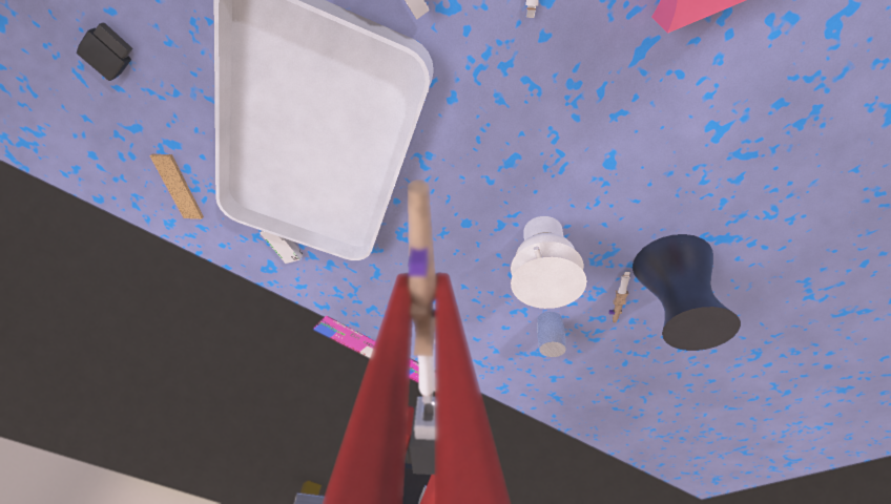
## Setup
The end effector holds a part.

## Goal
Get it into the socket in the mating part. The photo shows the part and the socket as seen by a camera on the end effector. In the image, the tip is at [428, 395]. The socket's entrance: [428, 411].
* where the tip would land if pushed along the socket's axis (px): [428, 411]
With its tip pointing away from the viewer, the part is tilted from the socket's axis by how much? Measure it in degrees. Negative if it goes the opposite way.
0
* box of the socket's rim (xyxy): [422, 402, 434, 420]
